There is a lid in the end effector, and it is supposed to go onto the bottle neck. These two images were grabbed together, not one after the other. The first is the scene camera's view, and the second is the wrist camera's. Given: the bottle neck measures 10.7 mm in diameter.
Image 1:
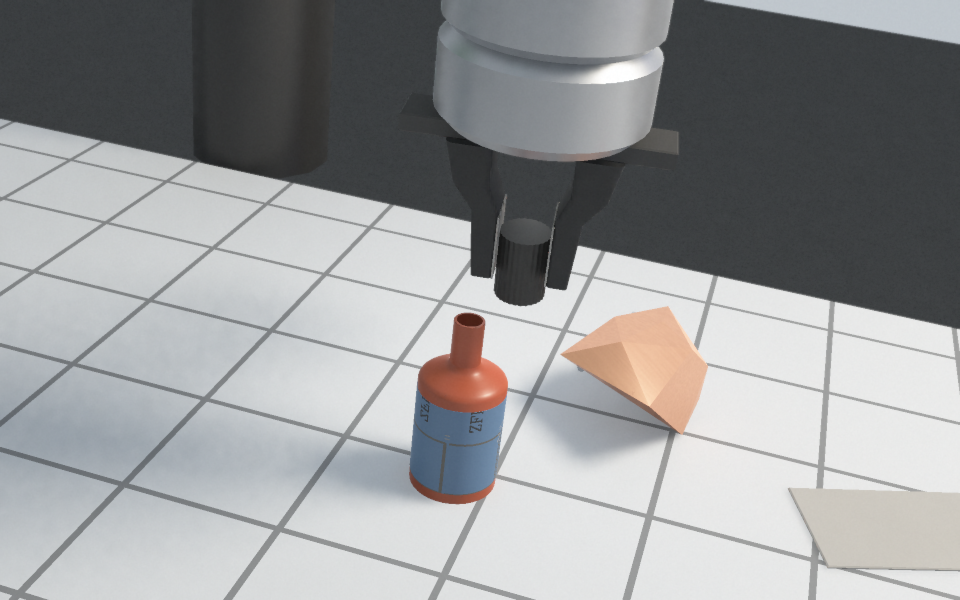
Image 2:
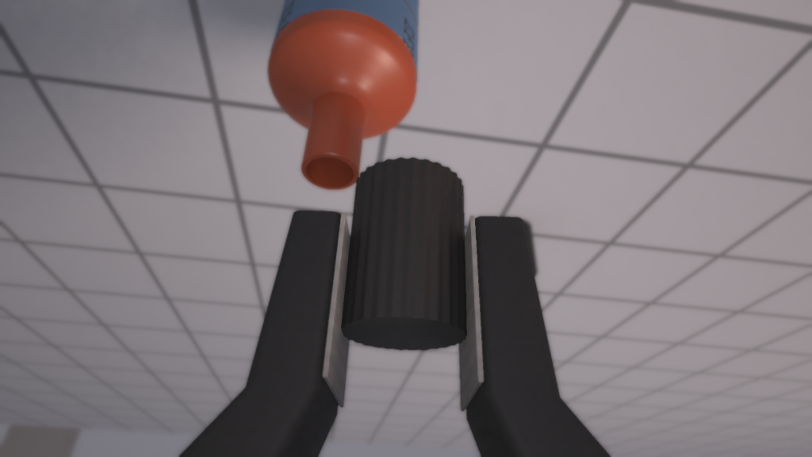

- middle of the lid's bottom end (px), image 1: [519, 291]
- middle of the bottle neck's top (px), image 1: [469, 320]
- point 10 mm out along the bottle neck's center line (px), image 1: [472, 293]
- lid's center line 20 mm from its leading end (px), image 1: [524, 240]
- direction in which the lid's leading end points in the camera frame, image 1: [-0.08, 0.83, 0.56]
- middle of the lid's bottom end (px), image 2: [409, 189]
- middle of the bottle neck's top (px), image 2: [330, 173]
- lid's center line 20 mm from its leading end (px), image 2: [404, 310]
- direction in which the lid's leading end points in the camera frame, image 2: [0.04, -0.88, 0.46]
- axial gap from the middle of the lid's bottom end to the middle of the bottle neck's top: 9.3 mm
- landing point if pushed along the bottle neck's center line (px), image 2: [410, 145]
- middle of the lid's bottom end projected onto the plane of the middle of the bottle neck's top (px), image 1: [515, 315]
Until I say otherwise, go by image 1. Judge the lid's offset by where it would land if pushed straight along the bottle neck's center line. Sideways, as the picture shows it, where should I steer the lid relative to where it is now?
Further left
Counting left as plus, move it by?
15.2 mm
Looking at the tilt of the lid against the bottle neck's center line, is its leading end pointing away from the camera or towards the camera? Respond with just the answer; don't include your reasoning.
away
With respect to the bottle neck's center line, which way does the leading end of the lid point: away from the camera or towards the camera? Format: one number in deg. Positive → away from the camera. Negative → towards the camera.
5
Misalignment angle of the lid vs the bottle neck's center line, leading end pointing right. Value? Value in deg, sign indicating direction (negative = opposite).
1
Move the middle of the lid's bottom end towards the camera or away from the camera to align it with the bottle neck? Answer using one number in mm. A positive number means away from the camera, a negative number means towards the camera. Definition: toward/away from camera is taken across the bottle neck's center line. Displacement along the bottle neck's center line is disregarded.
-6.7
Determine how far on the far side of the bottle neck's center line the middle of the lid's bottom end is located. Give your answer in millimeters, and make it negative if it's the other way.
6.7
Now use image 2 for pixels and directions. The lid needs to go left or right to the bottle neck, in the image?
Left
